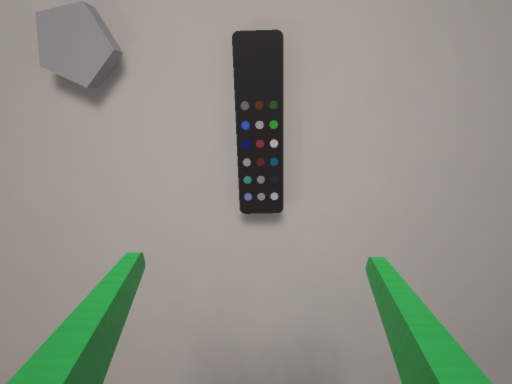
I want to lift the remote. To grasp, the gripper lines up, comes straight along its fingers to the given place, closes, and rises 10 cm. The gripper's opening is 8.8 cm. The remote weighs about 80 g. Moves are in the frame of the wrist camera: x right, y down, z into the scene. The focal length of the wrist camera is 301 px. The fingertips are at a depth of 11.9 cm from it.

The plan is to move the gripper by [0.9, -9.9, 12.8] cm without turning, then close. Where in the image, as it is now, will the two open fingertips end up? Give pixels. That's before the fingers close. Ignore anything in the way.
[213, 103] and [320, 105]

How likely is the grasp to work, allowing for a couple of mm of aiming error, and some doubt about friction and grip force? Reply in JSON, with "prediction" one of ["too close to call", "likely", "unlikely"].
{"prediction": "unlikely"}

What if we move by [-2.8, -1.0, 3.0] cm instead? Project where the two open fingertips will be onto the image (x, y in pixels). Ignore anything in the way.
[110, 224] and [288, 227]

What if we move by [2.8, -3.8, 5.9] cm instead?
[229, 172] and [378, 175]

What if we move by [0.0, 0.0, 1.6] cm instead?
[157, 250] and [353, 253]
